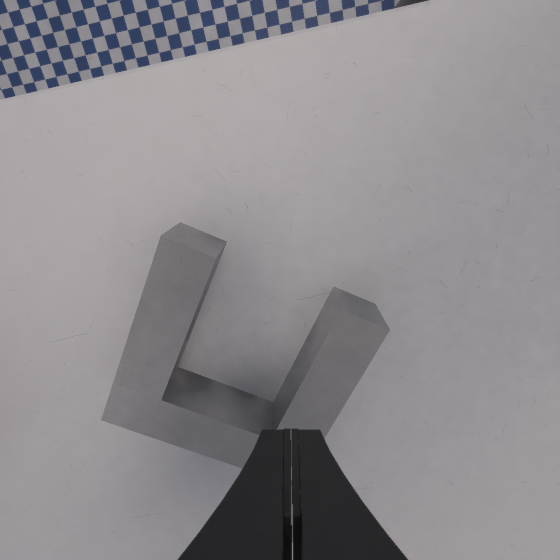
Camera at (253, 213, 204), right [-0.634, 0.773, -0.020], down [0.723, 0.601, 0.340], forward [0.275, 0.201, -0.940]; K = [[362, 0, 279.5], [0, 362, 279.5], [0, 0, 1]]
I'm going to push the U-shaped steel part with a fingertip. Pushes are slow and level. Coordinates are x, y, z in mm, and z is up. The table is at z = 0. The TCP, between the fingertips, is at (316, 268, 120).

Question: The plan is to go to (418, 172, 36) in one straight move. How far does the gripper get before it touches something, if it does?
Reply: All the way
